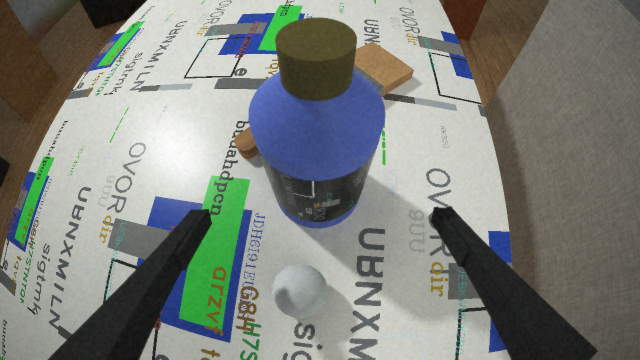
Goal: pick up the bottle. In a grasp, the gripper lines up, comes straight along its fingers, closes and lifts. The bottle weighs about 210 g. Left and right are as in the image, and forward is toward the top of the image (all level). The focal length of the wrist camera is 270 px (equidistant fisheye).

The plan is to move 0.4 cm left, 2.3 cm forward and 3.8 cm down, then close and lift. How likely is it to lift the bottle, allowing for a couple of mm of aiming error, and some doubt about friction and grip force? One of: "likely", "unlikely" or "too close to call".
unlikely

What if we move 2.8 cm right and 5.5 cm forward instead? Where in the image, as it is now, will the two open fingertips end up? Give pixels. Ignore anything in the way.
(279, 118) and (457, 122)

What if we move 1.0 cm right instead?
(231, 216) and (450, 213)

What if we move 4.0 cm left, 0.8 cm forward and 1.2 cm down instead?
(156, 206) and (343, 208)
